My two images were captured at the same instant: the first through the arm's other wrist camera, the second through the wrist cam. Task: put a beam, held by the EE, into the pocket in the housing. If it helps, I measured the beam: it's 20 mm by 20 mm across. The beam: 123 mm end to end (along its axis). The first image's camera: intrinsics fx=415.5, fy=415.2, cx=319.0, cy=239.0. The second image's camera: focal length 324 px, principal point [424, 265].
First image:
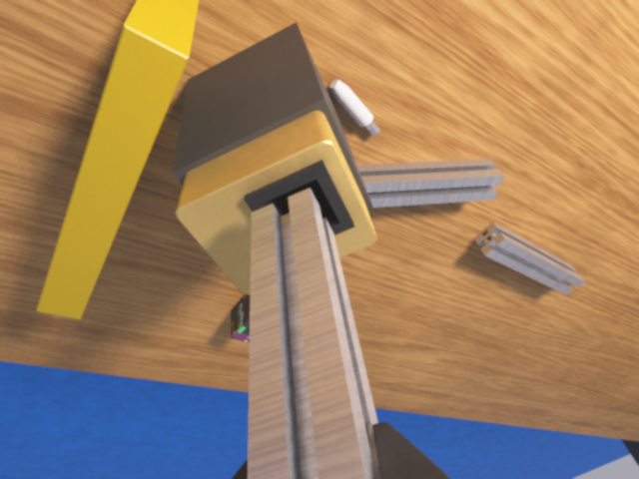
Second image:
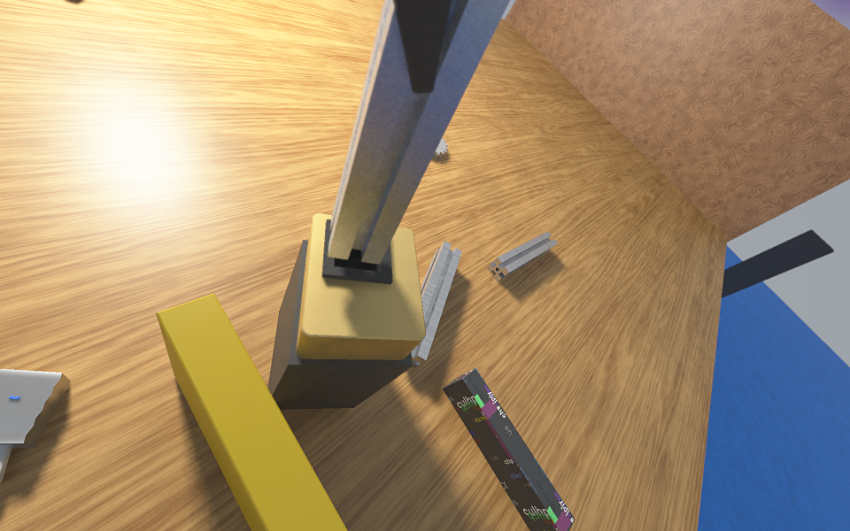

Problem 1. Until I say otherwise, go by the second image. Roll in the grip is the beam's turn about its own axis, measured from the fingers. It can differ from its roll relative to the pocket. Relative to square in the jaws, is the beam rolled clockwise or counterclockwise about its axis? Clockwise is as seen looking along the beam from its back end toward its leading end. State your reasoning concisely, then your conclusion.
Across its leading end, its midline runs from [329, 235] to [379, 244]
Square in the fingers, that would run from [330, 234] to [379, 246]
So it's rolled about 5° counterclockwise
So: counterclockwise

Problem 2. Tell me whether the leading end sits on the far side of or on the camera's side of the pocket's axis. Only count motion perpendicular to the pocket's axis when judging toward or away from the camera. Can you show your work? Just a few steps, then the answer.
The second image: leading end at [355, 240], pocket at [359, 249]
The first image: leading end at [293, 223], pocket at [301, 213]
Let g be the gap along the axis, d the offset away from the second image's camera, and s the offset to the right in the second image
s ≈ -2.8 mm
In the second image it looks 2.9 mm out along the axis: 0.62 g + 0.78 d + 0.01 s = 2.9
In the first image it looks -3.0 mm across the axis (right is positive): 1.0 d + 0.06 s = -3.0
Solving: g = 8.3 mm, d = -2.8 mm
So: camera's side

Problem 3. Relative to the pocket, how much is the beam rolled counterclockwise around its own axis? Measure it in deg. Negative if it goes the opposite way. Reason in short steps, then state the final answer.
Across its leading end, its midline runs from [329, 235] to [379, 244]
Matched to the pocket, that would run from [329, 236] to [379, 243]
So it's rolled about 1° clockwise
So: -1
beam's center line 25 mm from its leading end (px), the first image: [300, 277]
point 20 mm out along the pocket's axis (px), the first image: [307, 251]
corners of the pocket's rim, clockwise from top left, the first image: [261, 204], [316, 178], [340, 223], [288, 245]
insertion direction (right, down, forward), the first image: [-0.12, -0.62, 0.77]
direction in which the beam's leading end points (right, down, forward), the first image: [-0.12, -0.63, 0.77]
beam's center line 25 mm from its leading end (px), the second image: [370, 196]
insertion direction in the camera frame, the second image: [-0.37, 0.54, 0.75]
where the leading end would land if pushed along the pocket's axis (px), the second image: [351, 252]
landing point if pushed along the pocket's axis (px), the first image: [292, 208]
